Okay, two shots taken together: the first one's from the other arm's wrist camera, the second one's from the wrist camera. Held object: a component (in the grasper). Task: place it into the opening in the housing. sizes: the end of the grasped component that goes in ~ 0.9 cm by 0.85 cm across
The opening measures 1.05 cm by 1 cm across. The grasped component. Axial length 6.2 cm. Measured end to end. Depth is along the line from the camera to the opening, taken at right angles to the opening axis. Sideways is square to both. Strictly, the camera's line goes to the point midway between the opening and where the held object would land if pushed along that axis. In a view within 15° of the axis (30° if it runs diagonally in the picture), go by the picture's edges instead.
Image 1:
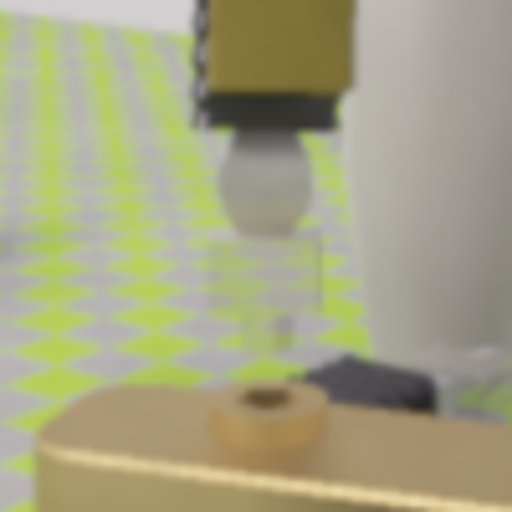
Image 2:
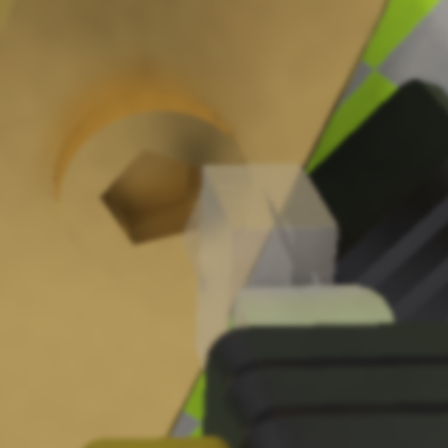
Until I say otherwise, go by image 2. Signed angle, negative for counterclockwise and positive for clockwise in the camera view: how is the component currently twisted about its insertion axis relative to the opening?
-21°
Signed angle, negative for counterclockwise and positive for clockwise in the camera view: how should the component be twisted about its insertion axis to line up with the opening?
21°
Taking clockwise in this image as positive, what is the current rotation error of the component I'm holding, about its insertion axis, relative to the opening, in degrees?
-21°
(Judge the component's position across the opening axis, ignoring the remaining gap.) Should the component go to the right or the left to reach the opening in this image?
The left
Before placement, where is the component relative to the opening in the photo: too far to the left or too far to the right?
It's too far to the right.
